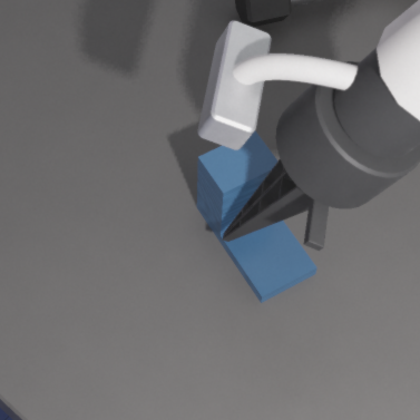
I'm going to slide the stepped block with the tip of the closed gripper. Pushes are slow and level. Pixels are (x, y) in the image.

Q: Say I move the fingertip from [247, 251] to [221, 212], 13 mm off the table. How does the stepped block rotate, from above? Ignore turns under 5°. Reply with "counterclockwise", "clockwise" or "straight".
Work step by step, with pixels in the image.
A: In the image, it goes mostly up.
The center of mass is at [243, 200]. Projected to the push's height, it's at [242, 211].
The push's line passes left of the center of mass.
Pushing up, left of the center of mass, turns it clockwise.
Answer: clockwise
